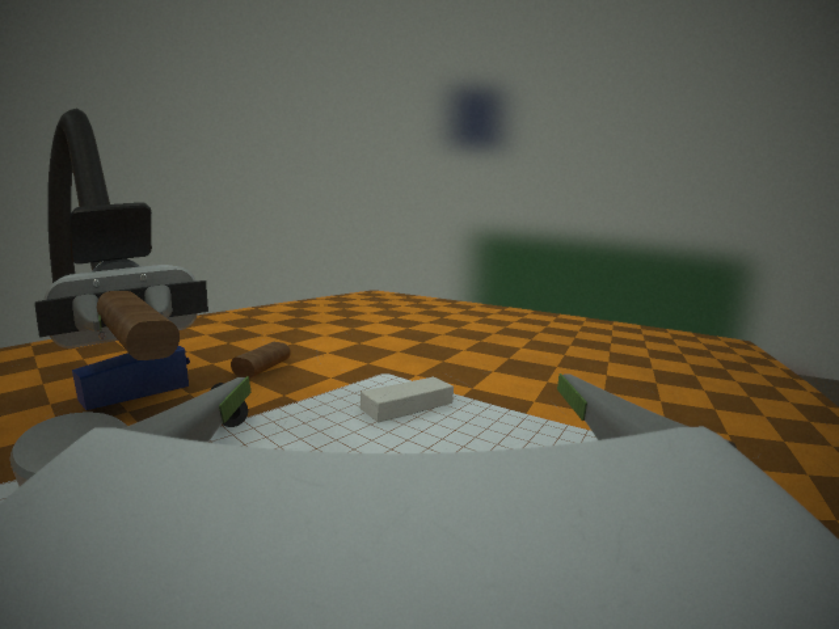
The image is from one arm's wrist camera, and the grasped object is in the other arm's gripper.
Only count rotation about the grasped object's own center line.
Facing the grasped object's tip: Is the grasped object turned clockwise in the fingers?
yes
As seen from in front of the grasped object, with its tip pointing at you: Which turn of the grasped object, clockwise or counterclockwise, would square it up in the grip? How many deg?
9° counterclockwise
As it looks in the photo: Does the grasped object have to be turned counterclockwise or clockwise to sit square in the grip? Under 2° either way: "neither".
counterclockwise
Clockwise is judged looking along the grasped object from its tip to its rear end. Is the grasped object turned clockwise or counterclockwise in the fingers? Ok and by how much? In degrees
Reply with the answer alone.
9° clockwise
